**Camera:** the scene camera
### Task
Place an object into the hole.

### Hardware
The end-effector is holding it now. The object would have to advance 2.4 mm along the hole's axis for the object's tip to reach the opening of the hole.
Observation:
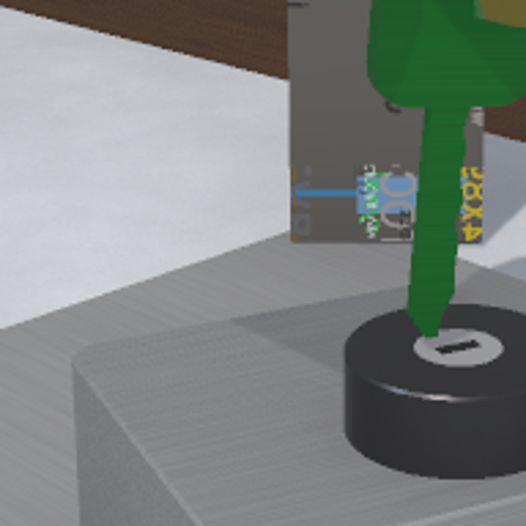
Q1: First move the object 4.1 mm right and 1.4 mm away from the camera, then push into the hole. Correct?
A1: No. Swing the object's top 4 degrees left and 2 degrees toward the camera, pivoting on its bottom. Turn it 5 degrees counterclockwise, as seen from its top. Then make that move, and guide it straight in.
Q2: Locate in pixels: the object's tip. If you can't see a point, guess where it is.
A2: (428, 334)
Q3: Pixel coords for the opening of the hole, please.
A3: (458, 347)
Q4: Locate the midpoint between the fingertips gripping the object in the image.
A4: (465, 6)
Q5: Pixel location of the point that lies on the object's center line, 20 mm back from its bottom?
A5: (441, 192)
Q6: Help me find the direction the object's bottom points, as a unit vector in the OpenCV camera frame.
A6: [-0.08, 0.97, 0.24]
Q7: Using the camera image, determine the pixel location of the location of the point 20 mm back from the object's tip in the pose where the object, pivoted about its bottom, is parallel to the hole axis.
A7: (429, 194)
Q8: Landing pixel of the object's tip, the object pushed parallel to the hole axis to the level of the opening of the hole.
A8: (428, 351)
